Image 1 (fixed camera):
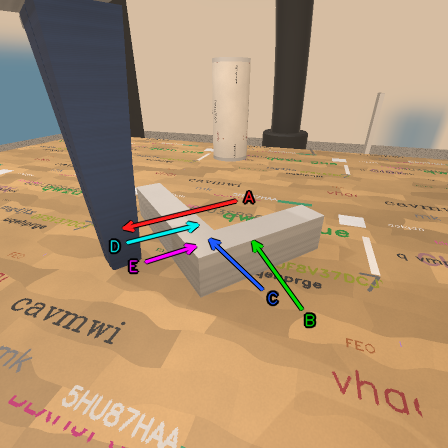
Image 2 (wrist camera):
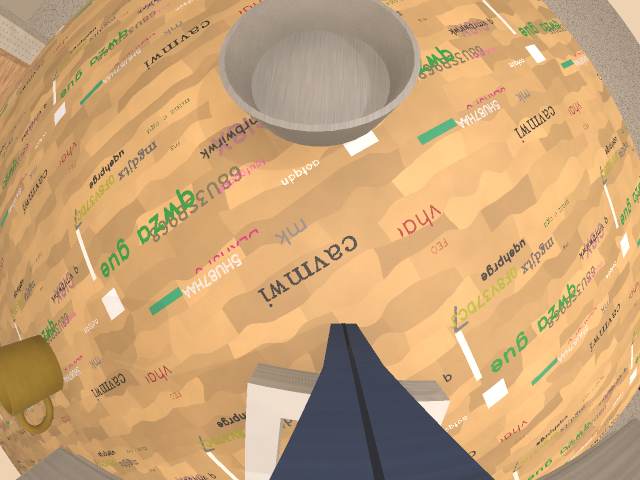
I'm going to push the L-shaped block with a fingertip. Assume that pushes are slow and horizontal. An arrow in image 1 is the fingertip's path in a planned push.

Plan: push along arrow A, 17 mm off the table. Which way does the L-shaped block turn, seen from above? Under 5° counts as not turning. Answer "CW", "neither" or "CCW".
CCW
